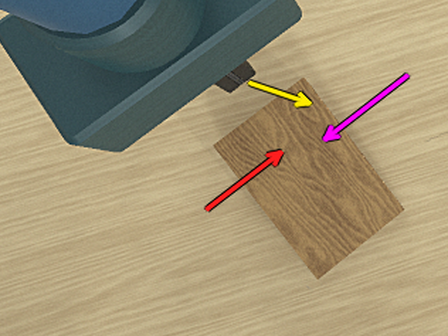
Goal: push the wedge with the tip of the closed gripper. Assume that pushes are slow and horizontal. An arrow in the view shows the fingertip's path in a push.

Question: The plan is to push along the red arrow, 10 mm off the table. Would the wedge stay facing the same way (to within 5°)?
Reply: No.
